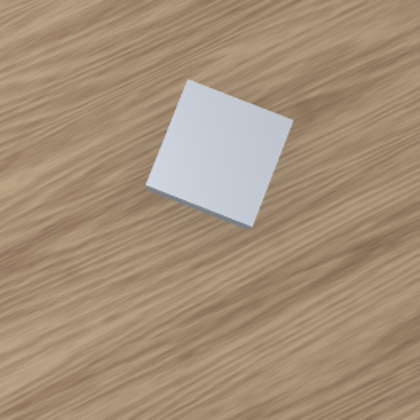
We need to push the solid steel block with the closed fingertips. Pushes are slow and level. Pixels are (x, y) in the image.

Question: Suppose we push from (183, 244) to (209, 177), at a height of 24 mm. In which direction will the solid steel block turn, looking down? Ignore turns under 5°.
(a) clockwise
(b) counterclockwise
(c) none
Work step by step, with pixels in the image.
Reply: In the image, it goes mostly up.
The center of mass is at (218, 156).
The push's line passes through the center of mass.
Pushing up, through the center of mass, slides it with almost no turn.
Answer: c
